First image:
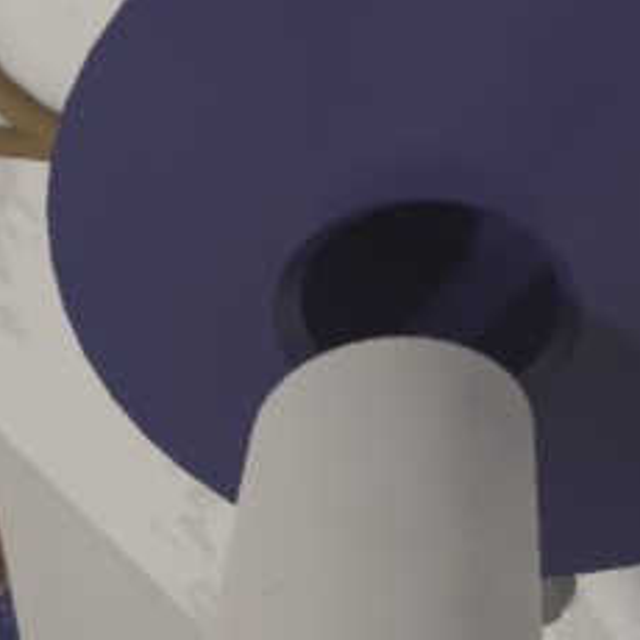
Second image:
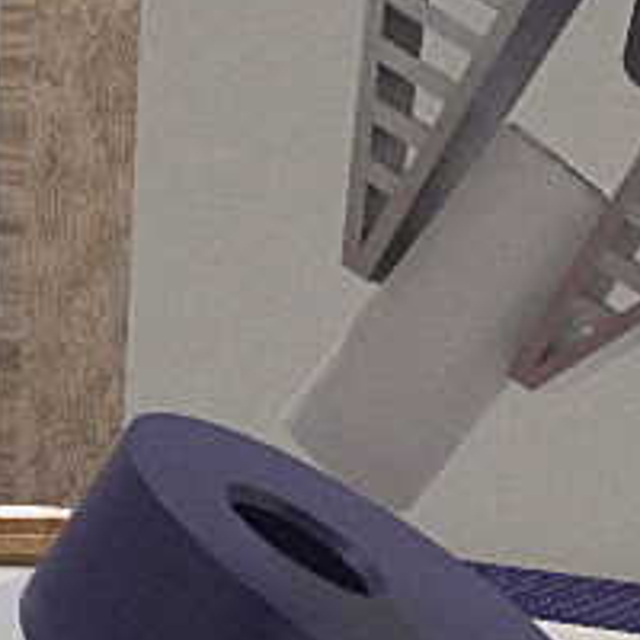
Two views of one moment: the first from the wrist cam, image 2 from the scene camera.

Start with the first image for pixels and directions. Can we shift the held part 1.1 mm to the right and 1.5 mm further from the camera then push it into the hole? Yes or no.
No. That move goes the wrong way. Tilt the held part's tail end 4° to the left, pivoting on its leading end. Shift the held part 1.1 mm to the right and 1.5 mm nearer to the camera. Then slide it straight in.
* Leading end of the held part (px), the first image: [396, 440]
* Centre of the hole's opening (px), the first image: [430, 320]
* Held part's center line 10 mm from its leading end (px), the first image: [387, 544]
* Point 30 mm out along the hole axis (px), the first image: [379, 619]
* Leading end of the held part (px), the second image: [346, 462]
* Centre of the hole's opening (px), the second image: [307, 540]
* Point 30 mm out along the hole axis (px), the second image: [422, 367]
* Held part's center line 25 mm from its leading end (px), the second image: [454, 323]
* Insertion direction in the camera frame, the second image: [-0.55, 0.81, 0.18]
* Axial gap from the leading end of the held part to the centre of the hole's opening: 12.8 mm
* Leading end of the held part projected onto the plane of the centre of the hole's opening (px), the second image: [297, 535]
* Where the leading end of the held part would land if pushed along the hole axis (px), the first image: [416, 331]

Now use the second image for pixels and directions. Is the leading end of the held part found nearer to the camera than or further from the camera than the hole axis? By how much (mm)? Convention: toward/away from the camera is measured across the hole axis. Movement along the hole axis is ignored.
1.0 mm nearer

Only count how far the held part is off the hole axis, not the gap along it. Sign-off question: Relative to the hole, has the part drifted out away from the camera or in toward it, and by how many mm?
In toward the camera, 1.0 mm
